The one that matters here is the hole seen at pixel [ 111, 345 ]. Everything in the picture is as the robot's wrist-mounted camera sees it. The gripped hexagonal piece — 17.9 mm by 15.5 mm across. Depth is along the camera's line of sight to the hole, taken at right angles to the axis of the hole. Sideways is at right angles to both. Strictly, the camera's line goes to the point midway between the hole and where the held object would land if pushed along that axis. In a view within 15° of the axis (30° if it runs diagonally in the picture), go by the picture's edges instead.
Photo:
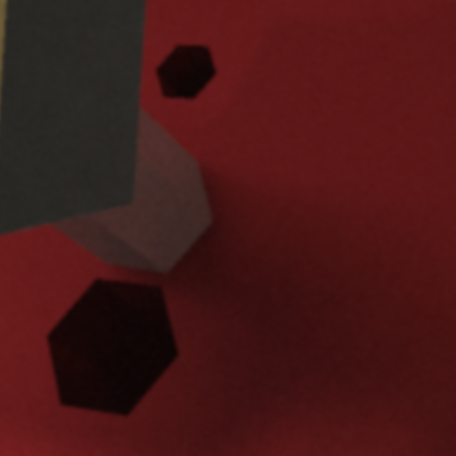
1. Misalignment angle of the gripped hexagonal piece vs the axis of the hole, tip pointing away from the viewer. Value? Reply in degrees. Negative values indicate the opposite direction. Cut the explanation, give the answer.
2
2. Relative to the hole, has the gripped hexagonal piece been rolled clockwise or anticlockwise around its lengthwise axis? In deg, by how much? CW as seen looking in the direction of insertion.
Clockwise, 2°
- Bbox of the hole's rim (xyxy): [47, 279, 177, 415]
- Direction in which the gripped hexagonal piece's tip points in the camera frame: [0.32, 0.44, 0.84]
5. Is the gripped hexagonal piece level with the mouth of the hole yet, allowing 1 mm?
Yes
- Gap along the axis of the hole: 0.5 mm
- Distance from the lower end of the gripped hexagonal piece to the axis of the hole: 18.1 mm
